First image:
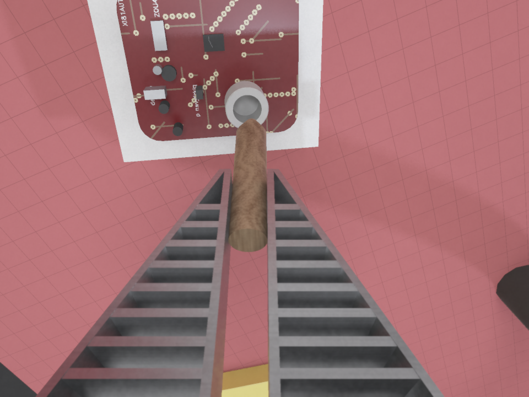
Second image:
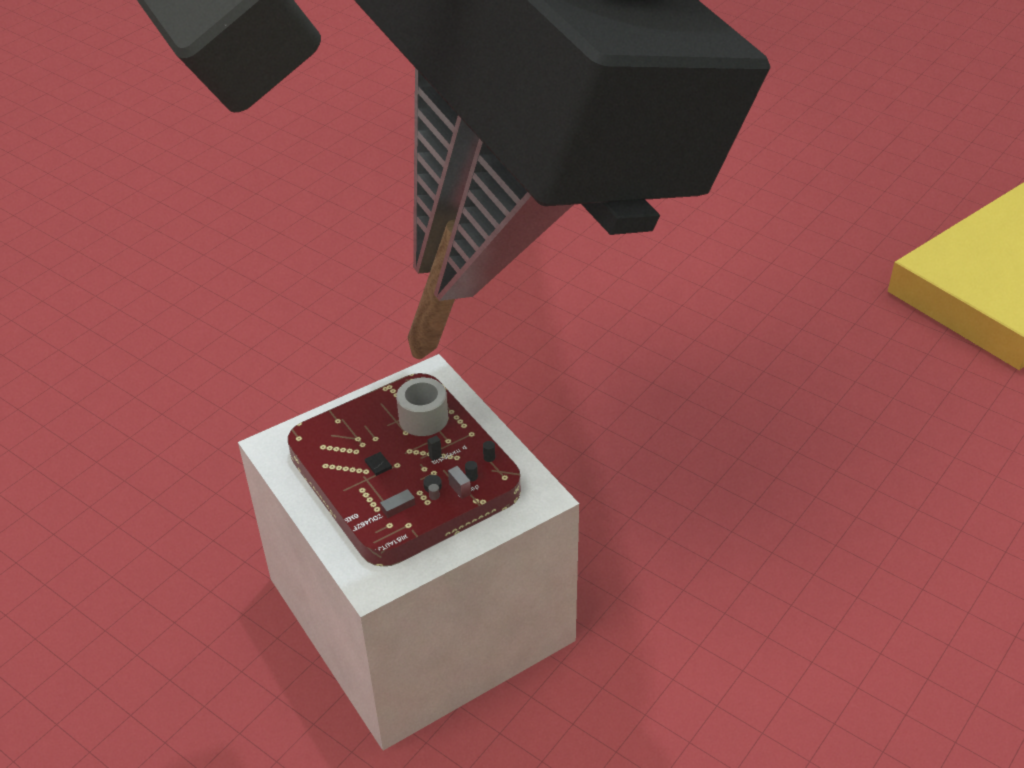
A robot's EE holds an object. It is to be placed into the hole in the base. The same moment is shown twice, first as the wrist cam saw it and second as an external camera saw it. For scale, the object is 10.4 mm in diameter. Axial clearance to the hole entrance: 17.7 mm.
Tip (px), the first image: (251, 123)
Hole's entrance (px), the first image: (247, 109)
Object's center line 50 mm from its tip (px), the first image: (248, 236)
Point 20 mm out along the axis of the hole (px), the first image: (252, 125)
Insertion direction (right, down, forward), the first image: [-0.12, -0.48, 0.87]
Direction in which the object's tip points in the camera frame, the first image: [0.00, -0.73, 0.68]
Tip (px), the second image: (417, 355)
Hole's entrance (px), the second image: (421, 393)
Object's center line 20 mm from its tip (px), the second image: (434, 308)
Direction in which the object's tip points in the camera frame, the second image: [-0.31, 0.74, 0.60]
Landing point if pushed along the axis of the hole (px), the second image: (421, 393)
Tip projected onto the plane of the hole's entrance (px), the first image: (247, 109)
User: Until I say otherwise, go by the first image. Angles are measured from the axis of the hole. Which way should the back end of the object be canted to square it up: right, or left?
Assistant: It should be canted right.
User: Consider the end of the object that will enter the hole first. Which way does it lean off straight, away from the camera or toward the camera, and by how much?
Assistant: Toward the camera, 16°
